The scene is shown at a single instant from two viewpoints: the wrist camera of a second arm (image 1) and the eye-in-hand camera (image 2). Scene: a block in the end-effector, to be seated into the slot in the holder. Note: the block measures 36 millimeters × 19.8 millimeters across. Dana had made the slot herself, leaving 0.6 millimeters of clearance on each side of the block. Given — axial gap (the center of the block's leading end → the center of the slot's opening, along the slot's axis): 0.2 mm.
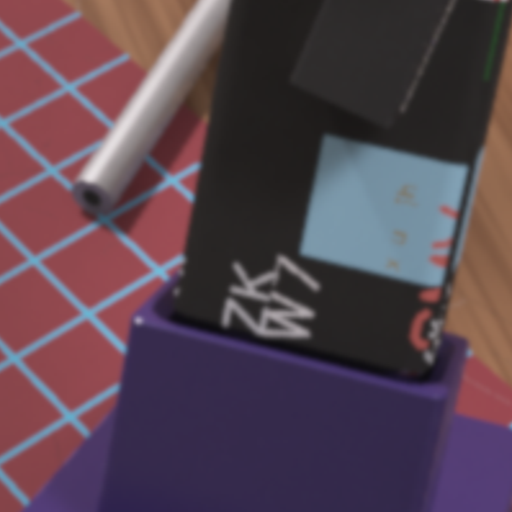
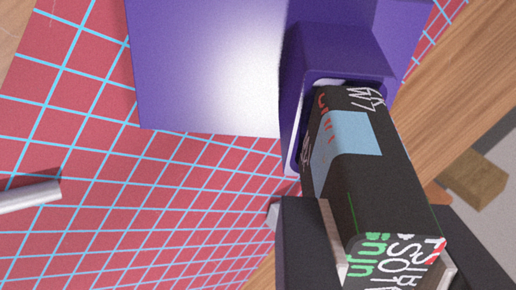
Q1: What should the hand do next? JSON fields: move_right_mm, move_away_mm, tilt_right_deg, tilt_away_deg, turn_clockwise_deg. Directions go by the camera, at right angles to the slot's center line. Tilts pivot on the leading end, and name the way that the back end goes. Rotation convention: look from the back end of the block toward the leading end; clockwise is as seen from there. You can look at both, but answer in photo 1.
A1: {"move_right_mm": -0.3, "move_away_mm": 0.4, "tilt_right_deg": 0, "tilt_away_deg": 0, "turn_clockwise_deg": 0}

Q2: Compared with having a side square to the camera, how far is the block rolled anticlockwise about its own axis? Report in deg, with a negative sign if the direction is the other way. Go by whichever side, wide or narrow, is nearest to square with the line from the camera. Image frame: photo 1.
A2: -7.6

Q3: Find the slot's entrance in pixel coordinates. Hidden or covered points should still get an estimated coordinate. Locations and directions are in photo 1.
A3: [305, 327]

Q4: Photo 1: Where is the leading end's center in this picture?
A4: [307, 327]

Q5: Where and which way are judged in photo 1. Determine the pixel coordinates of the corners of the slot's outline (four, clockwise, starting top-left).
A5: [196, 276], [445, 338], [424, 384], [159, 316]

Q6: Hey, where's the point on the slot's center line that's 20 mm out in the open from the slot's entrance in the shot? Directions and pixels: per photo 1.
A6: [332, 191]

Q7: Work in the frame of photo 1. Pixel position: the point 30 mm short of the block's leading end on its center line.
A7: [349, 121]

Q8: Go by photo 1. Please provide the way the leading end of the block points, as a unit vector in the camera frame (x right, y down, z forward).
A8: [-0.17, 0.95, 0.27]

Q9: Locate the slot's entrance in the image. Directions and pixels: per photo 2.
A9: [334, 132]

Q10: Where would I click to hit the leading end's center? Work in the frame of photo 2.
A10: [336, 131]

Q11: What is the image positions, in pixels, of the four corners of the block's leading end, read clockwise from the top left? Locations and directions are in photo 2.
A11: [319, 84], [380, 89], [349, 170], [299, 167]

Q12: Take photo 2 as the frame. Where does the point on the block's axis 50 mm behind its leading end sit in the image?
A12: [372, 273]

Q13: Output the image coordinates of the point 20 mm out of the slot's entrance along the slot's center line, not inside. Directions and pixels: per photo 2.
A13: [346, 177]

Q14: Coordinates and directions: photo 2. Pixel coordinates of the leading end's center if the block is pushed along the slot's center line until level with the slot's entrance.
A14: [336, 131]

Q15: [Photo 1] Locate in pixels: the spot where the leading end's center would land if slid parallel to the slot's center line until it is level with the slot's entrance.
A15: [307, 329]
